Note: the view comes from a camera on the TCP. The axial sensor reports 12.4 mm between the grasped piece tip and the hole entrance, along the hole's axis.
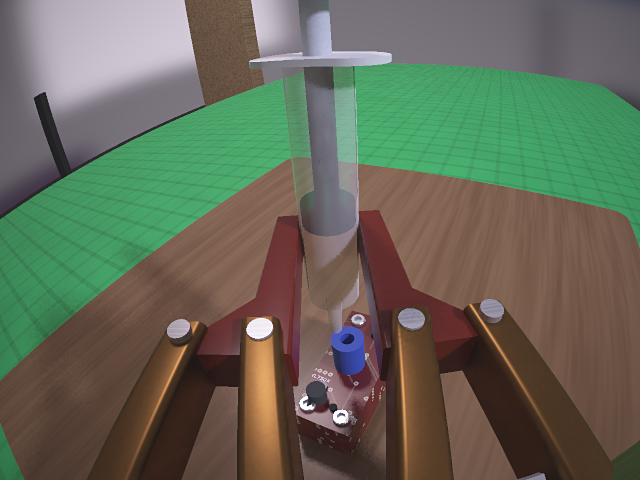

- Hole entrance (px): x=347, y=338
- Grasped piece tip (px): x=335, y=329
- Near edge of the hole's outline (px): x=348, y=344
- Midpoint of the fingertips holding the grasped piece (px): x=329, y=230
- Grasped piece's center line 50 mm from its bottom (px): x=327, y=196
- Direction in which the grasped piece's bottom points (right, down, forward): [0.06, 0.82, 0.57]
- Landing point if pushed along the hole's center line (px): x=339, y=350
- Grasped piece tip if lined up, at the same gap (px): x=344, y=316
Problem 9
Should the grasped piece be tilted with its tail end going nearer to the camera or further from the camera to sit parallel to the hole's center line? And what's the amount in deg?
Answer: Further, 1°
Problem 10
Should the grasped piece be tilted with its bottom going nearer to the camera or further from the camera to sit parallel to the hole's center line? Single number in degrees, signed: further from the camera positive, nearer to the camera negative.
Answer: -1
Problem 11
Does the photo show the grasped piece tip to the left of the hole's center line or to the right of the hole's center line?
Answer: Left
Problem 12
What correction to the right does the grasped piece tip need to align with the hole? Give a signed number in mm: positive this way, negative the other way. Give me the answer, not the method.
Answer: 3.6
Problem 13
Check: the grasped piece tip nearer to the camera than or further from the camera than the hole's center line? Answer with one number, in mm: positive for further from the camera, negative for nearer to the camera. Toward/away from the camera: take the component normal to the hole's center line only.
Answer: -5.1
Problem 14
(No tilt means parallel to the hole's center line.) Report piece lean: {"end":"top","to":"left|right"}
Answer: {"end":"top","to":"right"}
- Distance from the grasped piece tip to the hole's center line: 6.2 mm
